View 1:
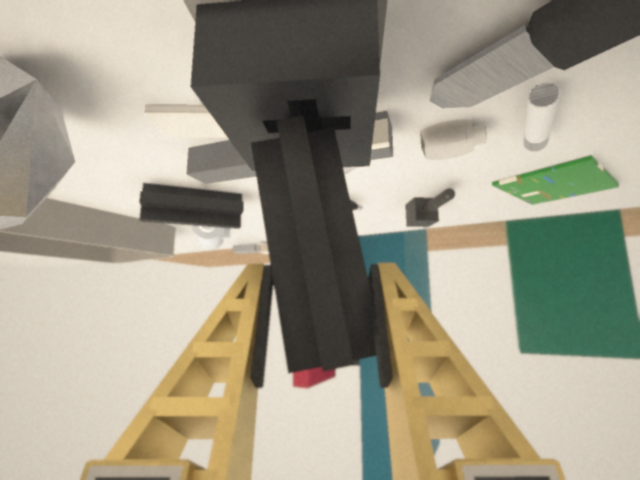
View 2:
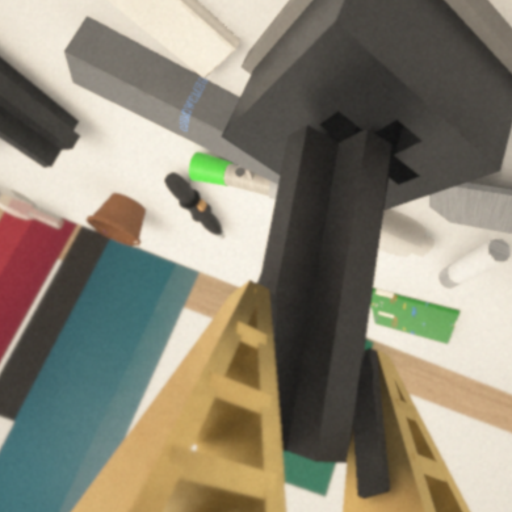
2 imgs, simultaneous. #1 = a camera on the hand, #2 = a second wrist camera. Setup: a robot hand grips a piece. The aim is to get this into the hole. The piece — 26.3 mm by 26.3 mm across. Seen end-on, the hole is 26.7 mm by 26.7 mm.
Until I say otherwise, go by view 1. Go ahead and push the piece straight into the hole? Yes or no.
No. Swing the piece's tail end 11° to the left and 3° away from the viewer, pivoting on its tip. Turn it 5° anticlockwise, as seen from its tail end. Move the piece 4.3 mm to the right and 5.2 mm toward the viewer. Then slide it straight in.
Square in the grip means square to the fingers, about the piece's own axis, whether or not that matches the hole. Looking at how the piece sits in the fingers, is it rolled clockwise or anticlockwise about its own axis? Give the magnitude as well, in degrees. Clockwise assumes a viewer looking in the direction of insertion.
0°
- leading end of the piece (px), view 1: (293, 141)
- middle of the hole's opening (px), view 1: (307, 125)
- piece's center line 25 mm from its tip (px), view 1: (307, 214)
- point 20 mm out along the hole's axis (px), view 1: (307, 187)
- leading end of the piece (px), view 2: (340, 155)
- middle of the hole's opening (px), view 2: (371, 151)
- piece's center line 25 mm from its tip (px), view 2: (324, 253)
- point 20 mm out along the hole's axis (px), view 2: (345, 222)
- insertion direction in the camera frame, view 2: [0.33, -0.90, 0.29]
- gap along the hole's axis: 2.9 mm
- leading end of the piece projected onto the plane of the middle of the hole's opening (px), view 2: (344, 145)
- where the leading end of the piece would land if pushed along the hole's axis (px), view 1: (293, 132)
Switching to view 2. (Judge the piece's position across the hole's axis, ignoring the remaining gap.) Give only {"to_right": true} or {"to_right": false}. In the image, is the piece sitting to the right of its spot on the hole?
{"to_right": false}
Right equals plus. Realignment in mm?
6.5 mm
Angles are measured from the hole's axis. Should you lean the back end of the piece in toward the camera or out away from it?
toward
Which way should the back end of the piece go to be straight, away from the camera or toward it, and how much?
Toward the camera, 4 degrees.
